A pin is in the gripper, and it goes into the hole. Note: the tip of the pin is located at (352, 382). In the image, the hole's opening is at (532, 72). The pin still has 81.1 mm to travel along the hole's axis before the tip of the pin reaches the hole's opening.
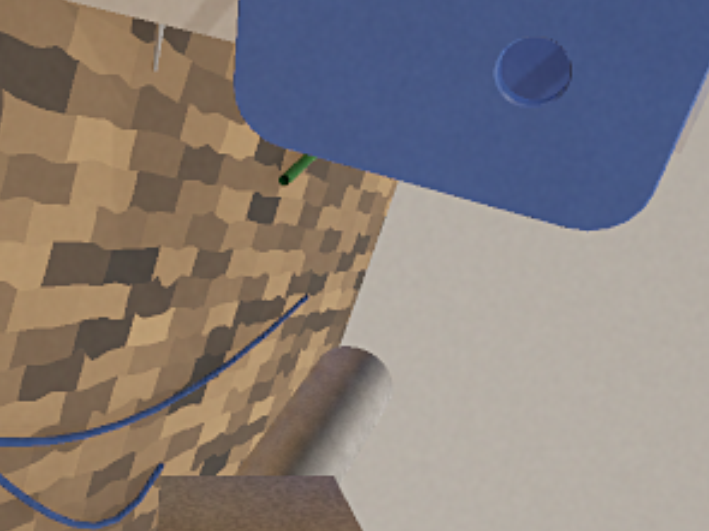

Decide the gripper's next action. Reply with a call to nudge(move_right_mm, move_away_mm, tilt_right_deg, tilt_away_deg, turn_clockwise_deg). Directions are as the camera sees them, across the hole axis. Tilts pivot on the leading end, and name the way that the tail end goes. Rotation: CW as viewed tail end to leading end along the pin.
nudge(-0.9, 0.2, 2, 10, 0)
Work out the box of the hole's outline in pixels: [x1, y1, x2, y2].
[497, 38, 569, 105]
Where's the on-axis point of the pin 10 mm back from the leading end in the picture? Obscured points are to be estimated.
(324, 424)
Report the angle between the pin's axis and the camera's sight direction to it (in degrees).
36
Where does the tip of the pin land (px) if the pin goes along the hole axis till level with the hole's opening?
(537, 74)
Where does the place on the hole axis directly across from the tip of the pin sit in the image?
(345, 380)
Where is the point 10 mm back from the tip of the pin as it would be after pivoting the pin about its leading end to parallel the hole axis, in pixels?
(321, 435)
